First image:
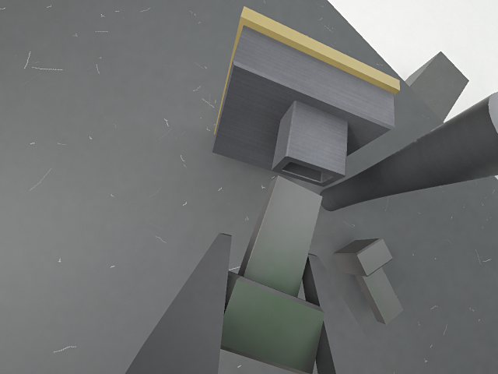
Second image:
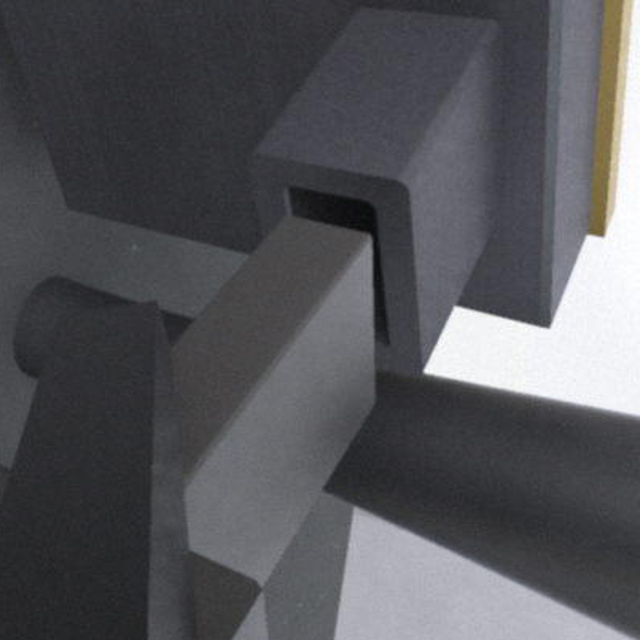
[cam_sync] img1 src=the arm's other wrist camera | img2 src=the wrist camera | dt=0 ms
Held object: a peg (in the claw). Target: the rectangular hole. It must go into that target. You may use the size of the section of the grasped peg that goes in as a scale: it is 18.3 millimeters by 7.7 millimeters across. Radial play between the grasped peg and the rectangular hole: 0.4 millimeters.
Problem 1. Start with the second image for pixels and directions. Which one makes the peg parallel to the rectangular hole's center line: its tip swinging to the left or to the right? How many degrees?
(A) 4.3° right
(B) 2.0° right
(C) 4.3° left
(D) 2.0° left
C
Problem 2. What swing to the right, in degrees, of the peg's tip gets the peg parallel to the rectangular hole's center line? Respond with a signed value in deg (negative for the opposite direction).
-4.3
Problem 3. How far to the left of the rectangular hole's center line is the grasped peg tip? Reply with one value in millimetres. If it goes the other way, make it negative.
-1
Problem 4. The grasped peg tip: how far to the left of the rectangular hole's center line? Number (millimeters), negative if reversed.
-1
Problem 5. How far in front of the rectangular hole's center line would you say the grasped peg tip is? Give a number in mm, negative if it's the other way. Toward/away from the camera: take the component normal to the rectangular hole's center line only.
7
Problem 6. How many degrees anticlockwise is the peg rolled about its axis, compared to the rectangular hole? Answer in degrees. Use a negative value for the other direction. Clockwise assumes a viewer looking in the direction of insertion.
0.0
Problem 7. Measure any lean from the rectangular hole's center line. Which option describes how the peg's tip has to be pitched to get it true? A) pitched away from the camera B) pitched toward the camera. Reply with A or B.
B
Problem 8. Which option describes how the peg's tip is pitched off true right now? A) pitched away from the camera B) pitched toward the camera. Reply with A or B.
A
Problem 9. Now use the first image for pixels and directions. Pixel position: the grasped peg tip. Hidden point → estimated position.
(296, 189)
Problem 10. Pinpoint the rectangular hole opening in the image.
(307, 173)
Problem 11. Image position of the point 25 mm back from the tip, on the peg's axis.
(275, 255)
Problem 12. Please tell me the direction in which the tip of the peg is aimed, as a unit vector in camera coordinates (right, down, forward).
[0.34, -0.87, 0.36]
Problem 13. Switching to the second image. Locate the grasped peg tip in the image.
(330, 312)
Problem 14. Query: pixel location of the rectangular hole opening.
(338, 269)
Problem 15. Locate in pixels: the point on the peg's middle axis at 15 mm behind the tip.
(247, 426)
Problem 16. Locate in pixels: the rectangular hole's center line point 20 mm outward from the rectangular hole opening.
(245, 427)
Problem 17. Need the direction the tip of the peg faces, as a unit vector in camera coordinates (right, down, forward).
[0.56, -0.49, 0.66]
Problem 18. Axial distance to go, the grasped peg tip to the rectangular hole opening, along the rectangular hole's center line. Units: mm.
10 mm
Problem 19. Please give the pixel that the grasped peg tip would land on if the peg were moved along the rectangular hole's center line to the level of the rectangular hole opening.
(374, 235)
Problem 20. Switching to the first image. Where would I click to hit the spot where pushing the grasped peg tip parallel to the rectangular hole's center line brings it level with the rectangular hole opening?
(299, 165)
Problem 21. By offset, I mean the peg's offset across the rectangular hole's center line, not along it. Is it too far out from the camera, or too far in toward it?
Too far in toward the camera, 6 mm.
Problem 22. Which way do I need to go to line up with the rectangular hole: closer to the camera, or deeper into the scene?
Deeper into the scene.
